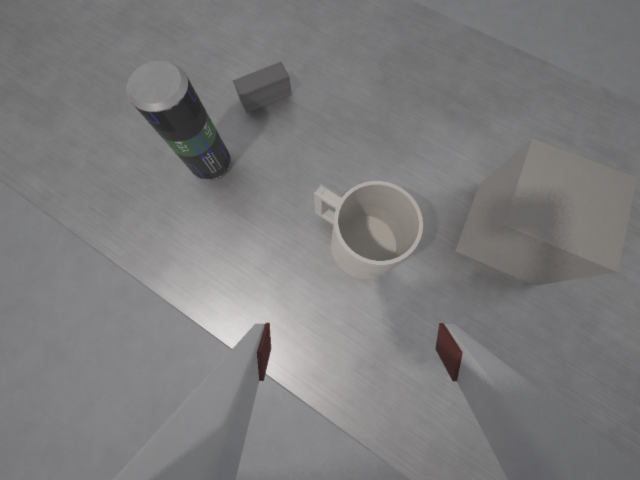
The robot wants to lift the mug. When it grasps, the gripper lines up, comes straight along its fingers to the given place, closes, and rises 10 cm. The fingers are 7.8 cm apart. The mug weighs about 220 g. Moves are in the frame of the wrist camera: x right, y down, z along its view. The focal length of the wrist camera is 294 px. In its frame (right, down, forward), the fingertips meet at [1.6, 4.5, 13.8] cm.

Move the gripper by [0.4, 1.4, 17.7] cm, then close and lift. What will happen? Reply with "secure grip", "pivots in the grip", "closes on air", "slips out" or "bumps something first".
closes on air

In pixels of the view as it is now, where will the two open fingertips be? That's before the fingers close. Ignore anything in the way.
[301, 294] and [374, 294]

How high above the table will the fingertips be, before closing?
2.1 cm

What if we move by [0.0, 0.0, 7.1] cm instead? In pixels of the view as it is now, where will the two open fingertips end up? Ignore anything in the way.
[287, 303] and [397, 303]

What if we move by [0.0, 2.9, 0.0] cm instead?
[270, 397] and [436, 398]

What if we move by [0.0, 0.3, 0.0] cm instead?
[270, 342] and [436, 342]

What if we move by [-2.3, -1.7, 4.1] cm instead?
[243, 285] and [371, 285]

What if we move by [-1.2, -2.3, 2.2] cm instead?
[256, 280] and [399, 281]

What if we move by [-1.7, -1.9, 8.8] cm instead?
[268, 273] and [369, 273]

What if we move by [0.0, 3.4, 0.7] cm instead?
[273, 398] and [431, 399]

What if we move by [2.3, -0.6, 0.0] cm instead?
[320, 323] and [486, 323]
